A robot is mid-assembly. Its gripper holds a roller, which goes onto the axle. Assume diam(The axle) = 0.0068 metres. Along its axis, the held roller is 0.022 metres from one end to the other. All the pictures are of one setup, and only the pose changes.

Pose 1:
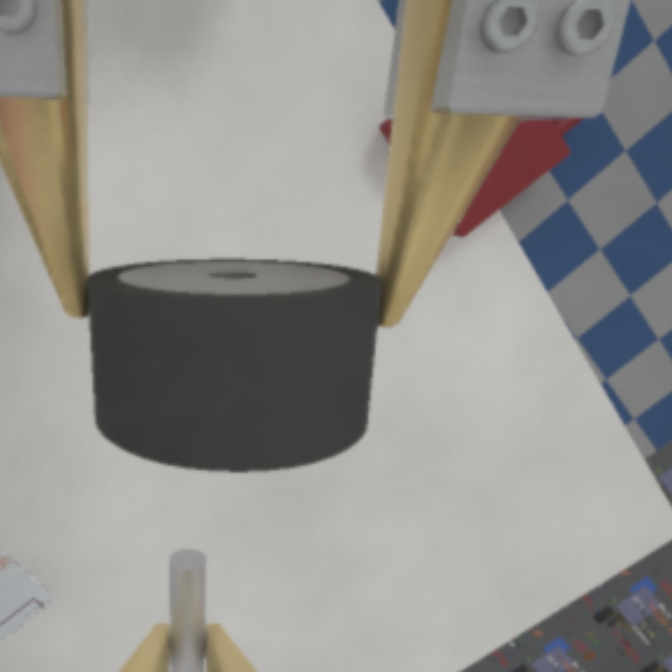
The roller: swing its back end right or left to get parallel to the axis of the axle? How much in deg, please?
0°
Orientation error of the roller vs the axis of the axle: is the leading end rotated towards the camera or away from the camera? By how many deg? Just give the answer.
0°

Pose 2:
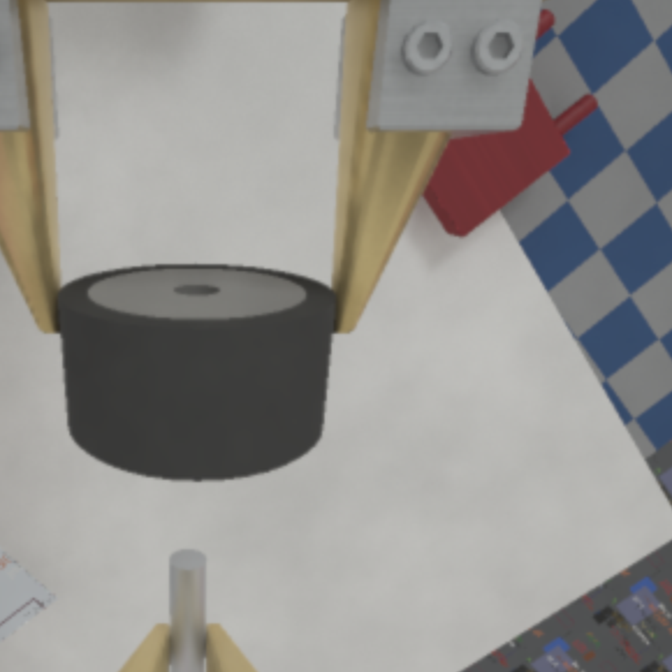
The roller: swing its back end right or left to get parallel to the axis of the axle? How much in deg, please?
0°
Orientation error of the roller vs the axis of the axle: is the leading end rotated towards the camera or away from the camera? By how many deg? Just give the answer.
Away, 4°

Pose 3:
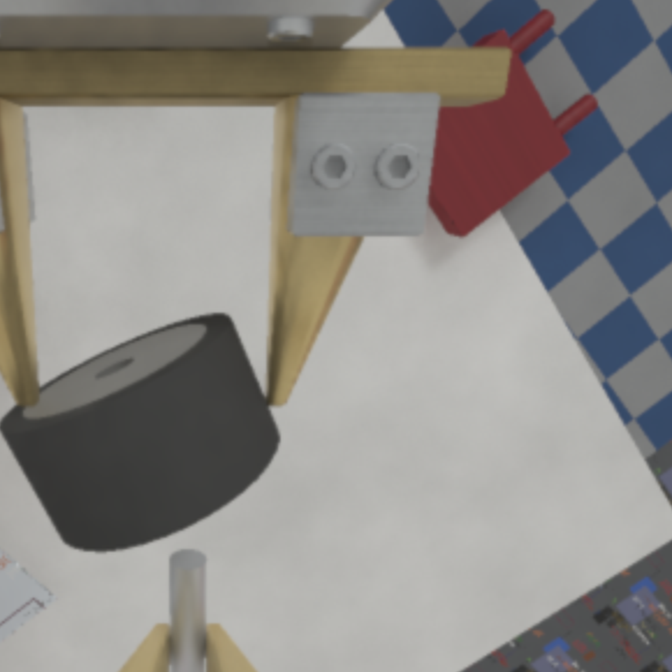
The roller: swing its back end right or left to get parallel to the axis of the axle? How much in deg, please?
Right, 24°
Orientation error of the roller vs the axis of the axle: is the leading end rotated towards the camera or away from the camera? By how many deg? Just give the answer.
Towards, 2°

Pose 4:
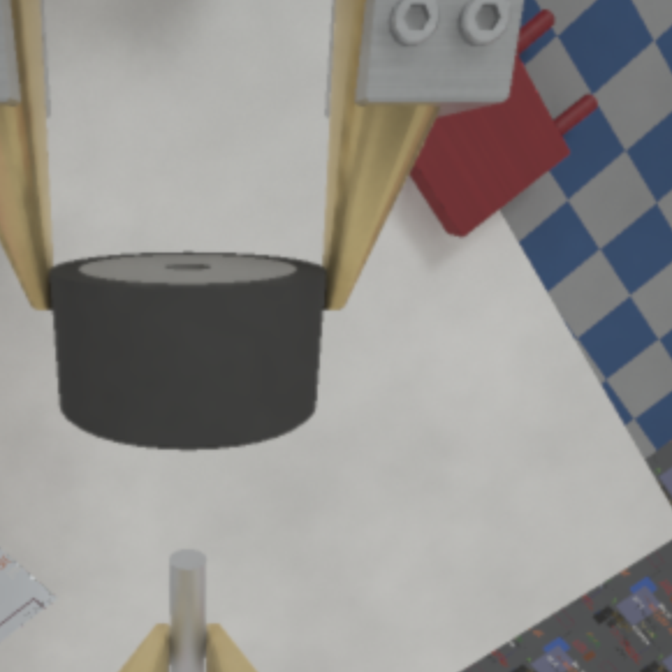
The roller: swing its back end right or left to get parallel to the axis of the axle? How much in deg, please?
0°
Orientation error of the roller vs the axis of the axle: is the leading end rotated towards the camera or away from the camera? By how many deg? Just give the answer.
0°

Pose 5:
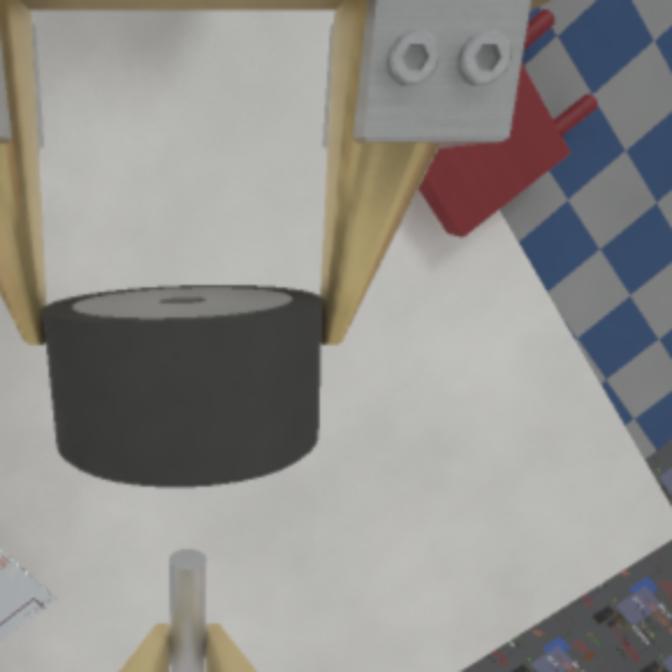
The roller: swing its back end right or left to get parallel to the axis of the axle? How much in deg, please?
Right, 2°
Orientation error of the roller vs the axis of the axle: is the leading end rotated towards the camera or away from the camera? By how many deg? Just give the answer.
Towards, 3°

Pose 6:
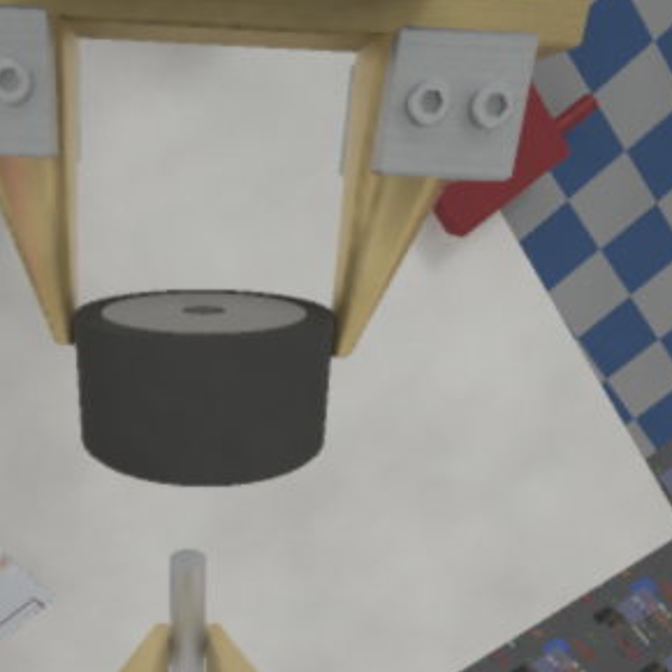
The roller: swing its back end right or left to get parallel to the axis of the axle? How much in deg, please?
0°
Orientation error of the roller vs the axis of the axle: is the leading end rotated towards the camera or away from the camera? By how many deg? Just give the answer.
0°

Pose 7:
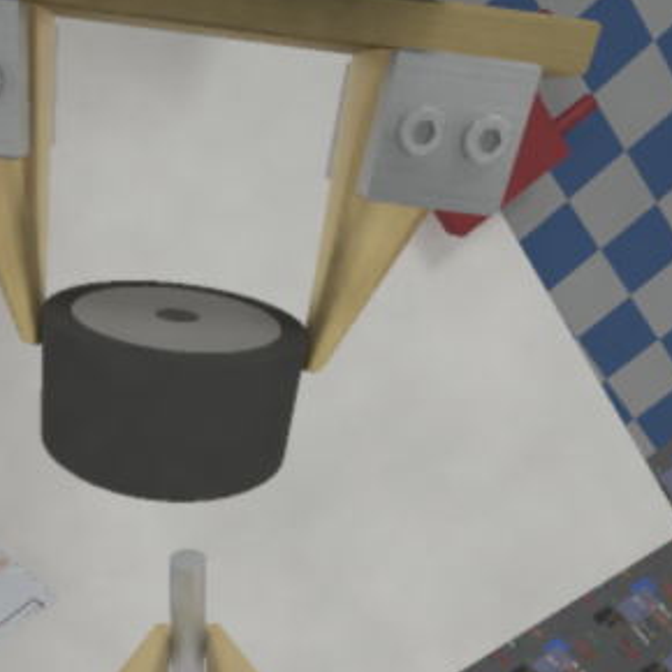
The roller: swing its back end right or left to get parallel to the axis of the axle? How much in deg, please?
Left, 6°
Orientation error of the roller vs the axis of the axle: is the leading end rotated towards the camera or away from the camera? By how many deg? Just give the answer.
Away, 5°

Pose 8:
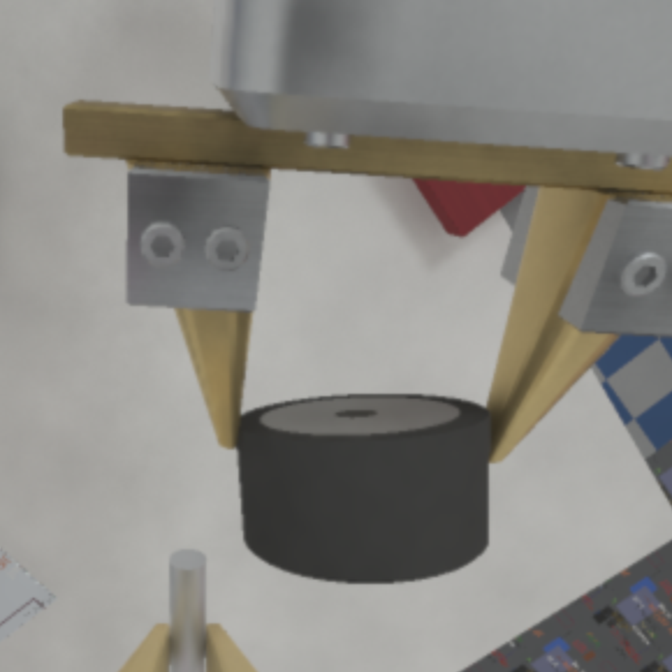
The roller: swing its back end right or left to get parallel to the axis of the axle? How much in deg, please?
Right, 6°
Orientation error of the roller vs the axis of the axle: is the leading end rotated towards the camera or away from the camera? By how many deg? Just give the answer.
Towards, 9°
